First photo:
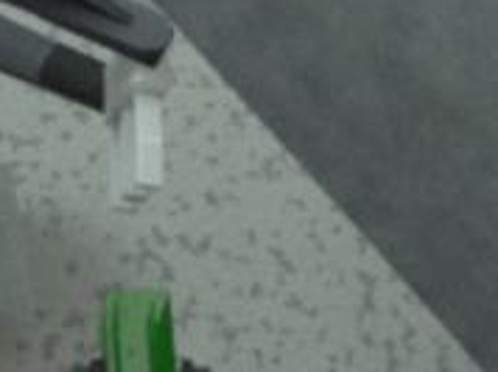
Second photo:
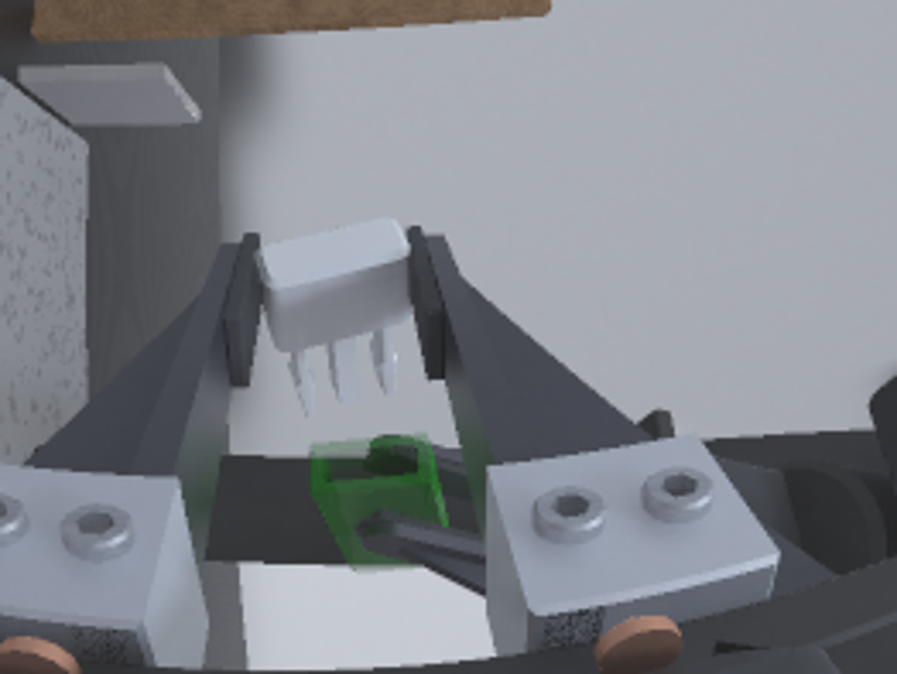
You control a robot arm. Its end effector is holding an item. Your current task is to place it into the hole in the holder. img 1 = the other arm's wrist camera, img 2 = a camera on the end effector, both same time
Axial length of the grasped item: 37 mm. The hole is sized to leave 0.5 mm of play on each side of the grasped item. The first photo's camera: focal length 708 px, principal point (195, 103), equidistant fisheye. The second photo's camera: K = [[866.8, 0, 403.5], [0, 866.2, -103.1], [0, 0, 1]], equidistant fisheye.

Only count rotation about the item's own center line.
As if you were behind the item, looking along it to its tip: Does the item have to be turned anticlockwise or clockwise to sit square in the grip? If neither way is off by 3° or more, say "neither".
Clockwise

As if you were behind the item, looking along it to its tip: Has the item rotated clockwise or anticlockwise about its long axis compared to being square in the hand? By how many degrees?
Anticlockwise, 15°
